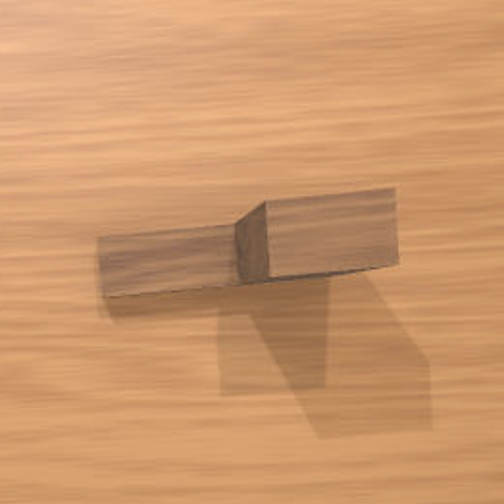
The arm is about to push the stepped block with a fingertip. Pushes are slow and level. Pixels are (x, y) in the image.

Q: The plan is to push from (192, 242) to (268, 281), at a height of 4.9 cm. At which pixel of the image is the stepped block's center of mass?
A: (270, 248)

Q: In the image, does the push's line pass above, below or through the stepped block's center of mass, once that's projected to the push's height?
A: Below it

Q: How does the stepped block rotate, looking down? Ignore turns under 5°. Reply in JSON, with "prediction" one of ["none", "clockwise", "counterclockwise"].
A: {"prediction": "counterclockwise"}
